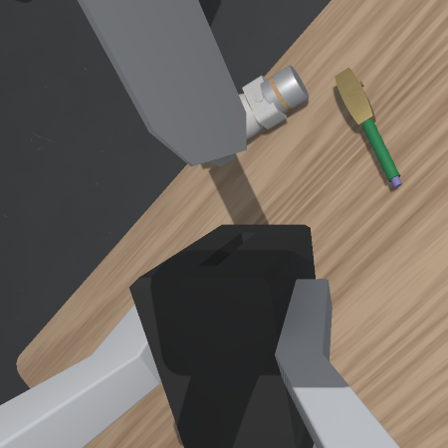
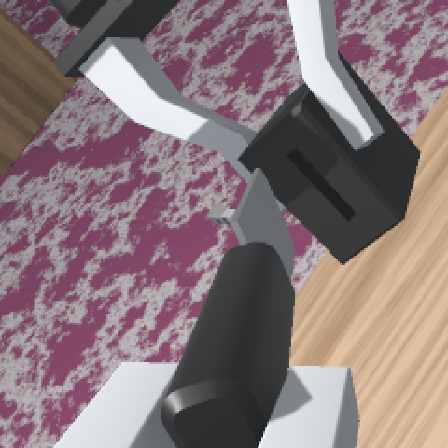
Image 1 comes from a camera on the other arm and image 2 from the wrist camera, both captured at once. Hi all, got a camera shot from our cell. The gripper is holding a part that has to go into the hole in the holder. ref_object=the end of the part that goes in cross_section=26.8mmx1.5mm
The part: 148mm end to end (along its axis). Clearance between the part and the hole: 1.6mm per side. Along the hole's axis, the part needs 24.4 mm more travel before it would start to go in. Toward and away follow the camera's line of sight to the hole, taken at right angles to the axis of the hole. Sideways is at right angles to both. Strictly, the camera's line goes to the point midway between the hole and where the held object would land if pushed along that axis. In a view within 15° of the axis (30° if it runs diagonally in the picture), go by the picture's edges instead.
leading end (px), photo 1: (221, 157)
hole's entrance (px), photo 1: (230, 246)
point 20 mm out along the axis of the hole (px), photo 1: (215, 172)
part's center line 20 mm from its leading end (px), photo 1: (174, 60)
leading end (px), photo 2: (276, 205)
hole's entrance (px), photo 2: (323, 186)
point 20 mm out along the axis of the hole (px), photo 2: (311, 210)
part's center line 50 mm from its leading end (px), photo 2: (266, 248)
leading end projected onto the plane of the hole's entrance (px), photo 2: (294, 176)
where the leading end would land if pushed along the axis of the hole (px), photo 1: (240, 256)

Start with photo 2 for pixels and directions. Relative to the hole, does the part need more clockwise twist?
No.

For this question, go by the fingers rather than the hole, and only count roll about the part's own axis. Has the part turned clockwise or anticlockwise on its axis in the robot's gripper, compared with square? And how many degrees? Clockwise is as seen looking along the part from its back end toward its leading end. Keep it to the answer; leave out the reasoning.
anticlockwise, 15°

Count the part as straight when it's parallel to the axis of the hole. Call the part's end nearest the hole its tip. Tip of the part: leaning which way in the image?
Left

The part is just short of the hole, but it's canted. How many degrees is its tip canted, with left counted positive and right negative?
+4°

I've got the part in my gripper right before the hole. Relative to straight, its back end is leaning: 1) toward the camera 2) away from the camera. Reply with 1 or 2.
1

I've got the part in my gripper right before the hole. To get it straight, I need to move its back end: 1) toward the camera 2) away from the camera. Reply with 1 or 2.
2

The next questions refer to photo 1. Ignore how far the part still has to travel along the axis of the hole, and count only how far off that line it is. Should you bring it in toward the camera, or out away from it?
Out away from it
